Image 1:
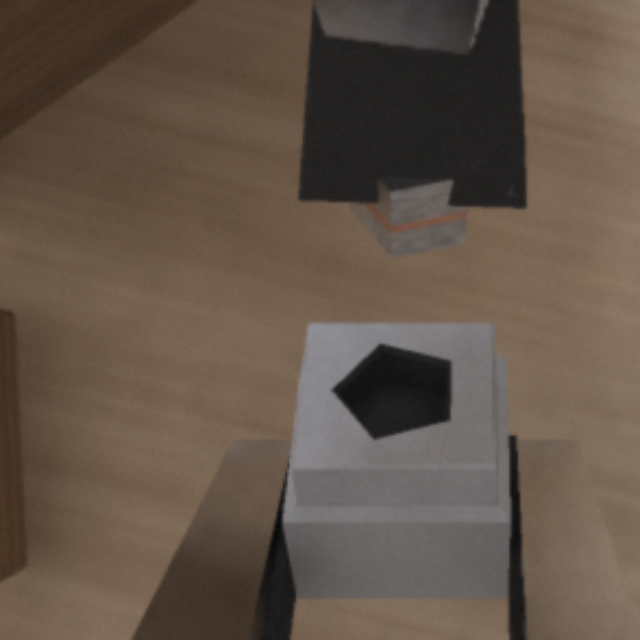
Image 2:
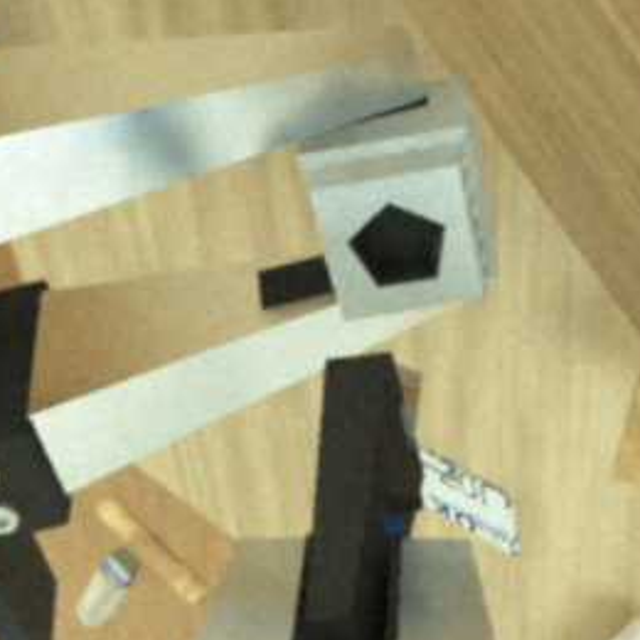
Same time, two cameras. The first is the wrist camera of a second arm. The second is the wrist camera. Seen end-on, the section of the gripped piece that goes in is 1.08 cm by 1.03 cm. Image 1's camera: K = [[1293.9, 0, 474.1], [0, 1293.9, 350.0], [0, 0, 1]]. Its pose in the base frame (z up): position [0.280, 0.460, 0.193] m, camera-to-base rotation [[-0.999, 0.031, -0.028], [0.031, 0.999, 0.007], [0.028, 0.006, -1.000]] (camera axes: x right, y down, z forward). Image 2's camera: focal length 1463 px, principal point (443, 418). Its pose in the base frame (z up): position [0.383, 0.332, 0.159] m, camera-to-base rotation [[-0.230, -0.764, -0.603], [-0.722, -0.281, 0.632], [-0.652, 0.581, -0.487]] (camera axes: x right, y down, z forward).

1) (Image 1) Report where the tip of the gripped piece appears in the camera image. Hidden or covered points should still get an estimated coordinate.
(413, 215)
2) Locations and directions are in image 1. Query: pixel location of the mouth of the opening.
(397, 390)
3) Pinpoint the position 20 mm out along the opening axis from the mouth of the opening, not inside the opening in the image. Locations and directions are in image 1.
(388, 253)
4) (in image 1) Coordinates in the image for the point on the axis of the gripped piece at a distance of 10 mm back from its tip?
(414, 132)
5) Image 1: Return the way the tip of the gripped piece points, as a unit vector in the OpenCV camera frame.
[-0.05, 0.61, 0.79]
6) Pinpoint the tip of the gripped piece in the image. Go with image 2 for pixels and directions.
(381, 388)
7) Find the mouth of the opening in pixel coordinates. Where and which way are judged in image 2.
(399, 247)
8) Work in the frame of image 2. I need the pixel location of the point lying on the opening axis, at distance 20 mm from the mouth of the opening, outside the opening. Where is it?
(395, 334)
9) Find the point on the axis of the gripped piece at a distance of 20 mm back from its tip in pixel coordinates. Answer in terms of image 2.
(363, 507)
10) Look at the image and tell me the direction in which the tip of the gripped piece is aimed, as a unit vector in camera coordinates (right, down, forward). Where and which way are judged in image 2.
[0.06, -0.66, 0.75]
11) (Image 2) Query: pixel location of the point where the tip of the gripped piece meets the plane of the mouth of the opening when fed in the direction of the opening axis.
(387, 267)
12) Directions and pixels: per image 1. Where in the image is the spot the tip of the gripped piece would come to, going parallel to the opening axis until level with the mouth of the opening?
(422, 406)
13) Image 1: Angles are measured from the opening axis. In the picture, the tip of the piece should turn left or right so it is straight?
right
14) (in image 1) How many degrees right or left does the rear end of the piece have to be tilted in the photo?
2° left.
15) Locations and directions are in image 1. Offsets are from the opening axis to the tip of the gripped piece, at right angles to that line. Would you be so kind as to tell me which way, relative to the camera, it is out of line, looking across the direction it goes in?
Toward the camera
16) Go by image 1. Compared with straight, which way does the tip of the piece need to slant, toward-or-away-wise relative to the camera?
Toward the camera
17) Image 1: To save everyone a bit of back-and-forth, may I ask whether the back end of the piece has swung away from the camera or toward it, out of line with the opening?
Toward
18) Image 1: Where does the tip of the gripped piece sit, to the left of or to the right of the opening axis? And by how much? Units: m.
0.0025 m right
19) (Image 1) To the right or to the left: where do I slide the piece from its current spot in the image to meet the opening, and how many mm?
To the left, 2.5 mm
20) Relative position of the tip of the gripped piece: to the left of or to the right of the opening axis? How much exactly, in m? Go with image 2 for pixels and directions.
0.0015 m left
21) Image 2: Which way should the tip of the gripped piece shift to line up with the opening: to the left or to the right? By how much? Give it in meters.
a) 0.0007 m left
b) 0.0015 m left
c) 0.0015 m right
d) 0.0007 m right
c
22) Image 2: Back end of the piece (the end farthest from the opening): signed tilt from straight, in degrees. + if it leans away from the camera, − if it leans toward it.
4°
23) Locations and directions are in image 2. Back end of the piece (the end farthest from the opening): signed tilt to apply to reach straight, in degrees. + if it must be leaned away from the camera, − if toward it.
-4°
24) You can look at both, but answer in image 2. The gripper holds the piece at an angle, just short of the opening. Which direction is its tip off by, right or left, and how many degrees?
Right, 4 degrees
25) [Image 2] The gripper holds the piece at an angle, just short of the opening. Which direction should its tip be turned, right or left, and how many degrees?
Left, 4 degrees
